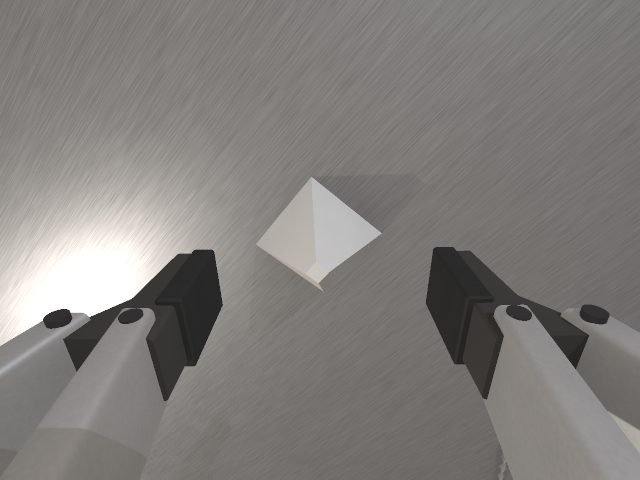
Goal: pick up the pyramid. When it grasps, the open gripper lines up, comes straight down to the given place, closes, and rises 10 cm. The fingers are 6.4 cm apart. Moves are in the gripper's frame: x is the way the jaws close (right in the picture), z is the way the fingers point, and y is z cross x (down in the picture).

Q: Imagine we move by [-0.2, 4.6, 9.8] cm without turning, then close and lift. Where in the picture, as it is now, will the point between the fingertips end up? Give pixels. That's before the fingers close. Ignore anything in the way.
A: [321, 260]

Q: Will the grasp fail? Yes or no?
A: Yes

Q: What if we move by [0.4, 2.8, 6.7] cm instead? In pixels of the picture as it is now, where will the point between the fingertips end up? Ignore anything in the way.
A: [331, 257]

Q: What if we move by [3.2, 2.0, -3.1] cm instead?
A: [454, 412]
